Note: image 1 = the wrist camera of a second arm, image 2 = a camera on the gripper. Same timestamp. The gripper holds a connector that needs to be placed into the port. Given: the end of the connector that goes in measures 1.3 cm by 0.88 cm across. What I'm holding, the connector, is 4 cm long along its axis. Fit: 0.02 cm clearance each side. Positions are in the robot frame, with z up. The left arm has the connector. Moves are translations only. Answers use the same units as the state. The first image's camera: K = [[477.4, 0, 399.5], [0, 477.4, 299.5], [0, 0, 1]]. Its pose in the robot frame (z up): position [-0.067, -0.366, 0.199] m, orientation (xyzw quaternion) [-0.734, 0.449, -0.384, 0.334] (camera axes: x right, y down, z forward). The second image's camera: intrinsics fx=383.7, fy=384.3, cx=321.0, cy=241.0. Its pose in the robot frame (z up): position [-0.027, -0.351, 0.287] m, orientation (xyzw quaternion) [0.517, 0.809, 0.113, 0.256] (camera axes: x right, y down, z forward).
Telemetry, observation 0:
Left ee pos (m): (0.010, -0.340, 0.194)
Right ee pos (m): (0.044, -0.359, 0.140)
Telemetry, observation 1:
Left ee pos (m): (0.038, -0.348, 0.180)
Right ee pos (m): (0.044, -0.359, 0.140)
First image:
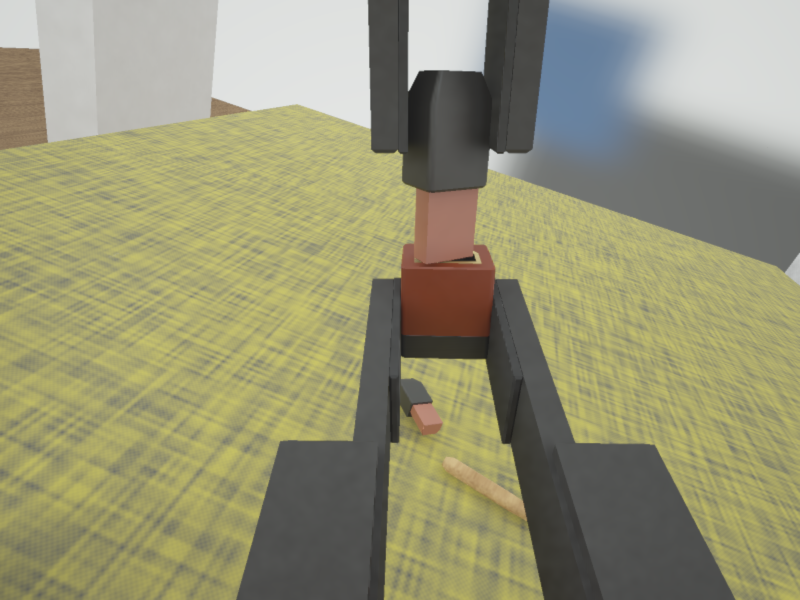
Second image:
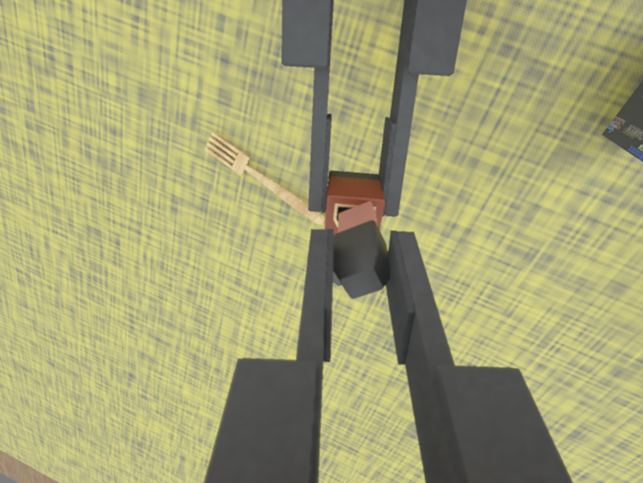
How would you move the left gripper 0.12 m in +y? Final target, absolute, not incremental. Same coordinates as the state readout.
(0.038, -0.228, 0.180)
